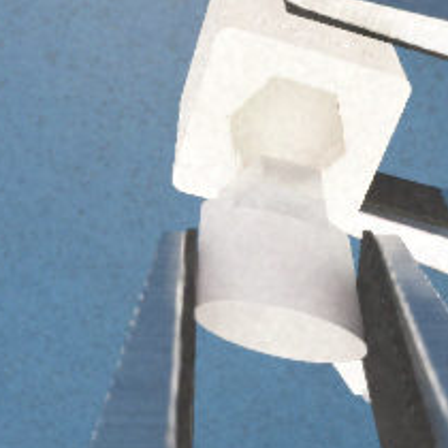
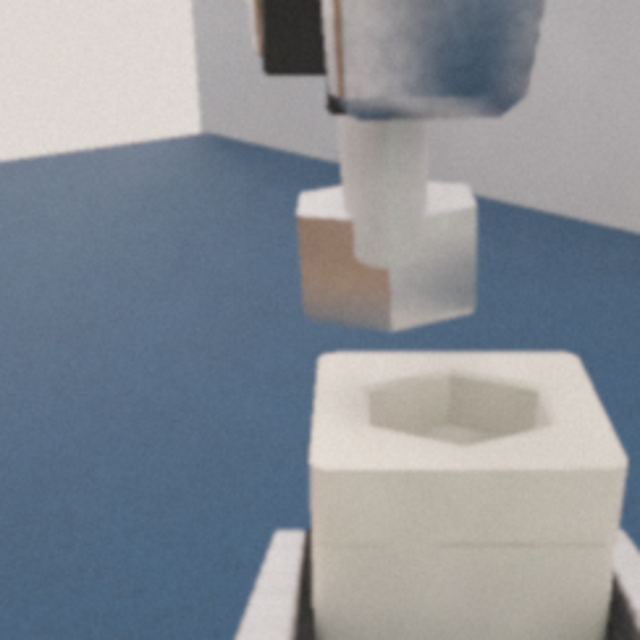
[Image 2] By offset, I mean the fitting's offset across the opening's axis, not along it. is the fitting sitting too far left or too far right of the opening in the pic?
too far left
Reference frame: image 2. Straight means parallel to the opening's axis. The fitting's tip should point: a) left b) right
a
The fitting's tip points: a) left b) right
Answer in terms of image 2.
b
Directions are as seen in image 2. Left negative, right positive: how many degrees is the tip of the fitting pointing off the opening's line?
3°
